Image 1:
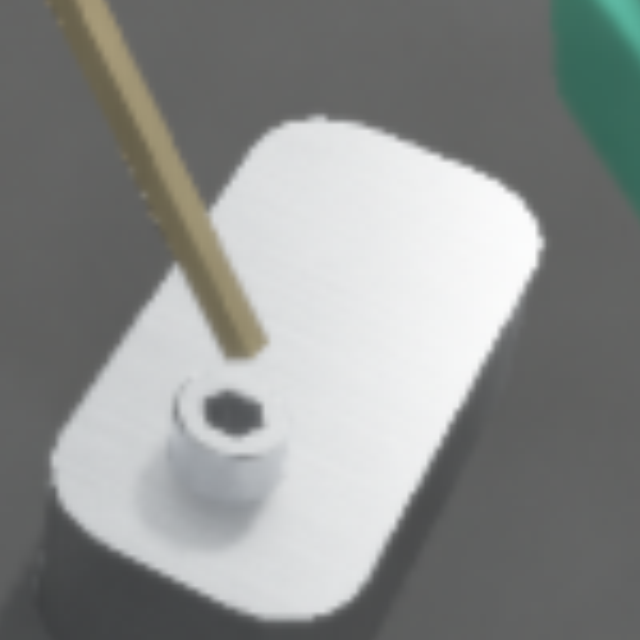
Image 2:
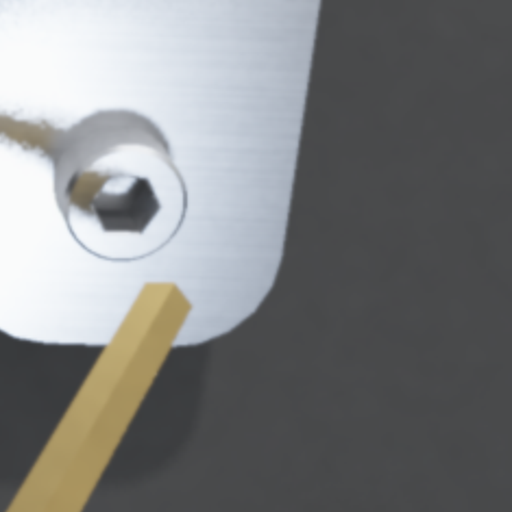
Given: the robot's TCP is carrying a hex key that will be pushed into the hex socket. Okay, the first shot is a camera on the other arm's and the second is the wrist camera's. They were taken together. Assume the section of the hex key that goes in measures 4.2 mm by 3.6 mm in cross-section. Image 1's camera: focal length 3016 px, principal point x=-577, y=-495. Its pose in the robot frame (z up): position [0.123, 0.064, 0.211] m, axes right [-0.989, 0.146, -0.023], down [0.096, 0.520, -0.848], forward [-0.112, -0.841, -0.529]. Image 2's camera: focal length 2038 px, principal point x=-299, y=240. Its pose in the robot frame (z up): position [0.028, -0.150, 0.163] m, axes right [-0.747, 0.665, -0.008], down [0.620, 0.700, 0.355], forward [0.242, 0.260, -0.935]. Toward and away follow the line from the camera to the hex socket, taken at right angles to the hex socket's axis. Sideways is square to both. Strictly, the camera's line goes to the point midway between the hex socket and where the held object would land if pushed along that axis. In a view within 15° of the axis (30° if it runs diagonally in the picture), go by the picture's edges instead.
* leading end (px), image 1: x=244, y=346
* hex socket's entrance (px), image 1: x=232, y=412
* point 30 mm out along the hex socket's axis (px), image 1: x=280, y=134
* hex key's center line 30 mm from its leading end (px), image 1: x=100, y=51
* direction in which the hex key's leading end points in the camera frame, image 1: [0.45, 0.82, 0.35]
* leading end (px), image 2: x=164, y=303
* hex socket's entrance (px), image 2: x=126, y=205
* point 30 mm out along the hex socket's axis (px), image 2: x=218, y=373
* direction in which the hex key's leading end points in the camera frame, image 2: [0.44, -0.43, 0.79]
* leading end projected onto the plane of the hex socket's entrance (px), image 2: x=133, y=247
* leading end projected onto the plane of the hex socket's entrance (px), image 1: x=227, y=444
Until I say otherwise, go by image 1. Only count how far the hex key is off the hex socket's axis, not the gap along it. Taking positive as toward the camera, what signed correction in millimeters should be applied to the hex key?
-3.4 mm
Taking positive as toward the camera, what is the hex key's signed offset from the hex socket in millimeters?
+3.4 mm
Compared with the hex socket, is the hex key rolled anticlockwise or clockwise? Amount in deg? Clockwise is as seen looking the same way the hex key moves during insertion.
anticlockwise, 13 deg
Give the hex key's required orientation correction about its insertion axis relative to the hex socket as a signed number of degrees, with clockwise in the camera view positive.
13°
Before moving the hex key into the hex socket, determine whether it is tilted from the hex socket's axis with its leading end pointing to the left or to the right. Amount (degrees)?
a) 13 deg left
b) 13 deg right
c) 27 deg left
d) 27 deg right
d
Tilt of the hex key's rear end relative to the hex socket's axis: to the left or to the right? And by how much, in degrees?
left, 27 deg
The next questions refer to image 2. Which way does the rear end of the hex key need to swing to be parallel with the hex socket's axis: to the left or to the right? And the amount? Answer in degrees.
right, 26 deg
